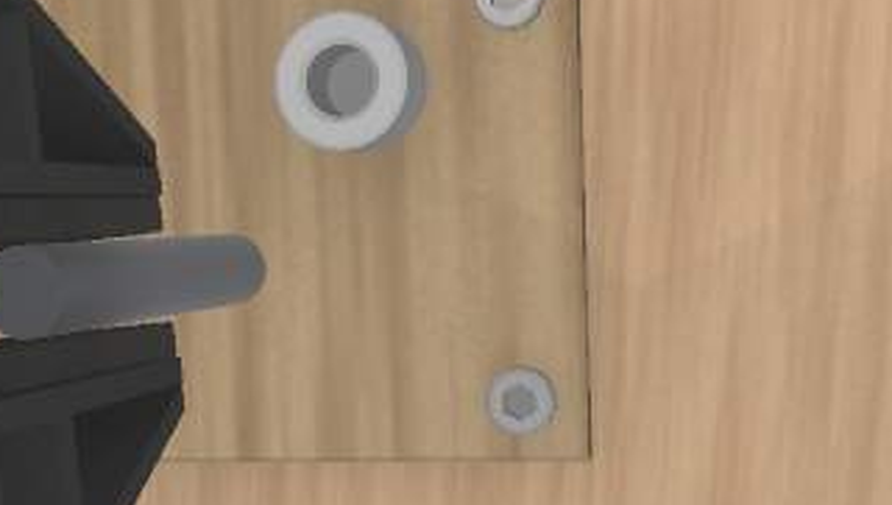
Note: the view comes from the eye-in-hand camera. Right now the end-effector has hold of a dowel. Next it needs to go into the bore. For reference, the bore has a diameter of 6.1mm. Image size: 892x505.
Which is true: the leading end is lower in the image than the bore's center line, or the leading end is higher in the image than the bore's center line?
lower
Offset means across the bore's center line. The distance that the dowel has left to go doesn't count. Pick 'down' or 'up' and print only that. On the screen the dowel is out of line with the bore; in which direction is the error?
down
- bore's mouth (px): (338, 80)
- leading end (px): (231, 269)
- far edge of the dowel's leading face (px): (198, 266)
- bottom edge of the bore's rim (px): (336, 116)
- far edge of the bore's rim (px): (304, 78)
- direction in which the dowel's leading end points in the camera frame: [0.33, -0.10, 0.94]
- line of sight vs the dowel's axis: 18.8°
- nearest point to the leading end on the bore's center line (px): (226, 55)
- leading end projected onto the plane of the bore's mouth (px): (341, 257)
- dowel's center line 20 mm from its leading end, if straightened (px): (126, 281)
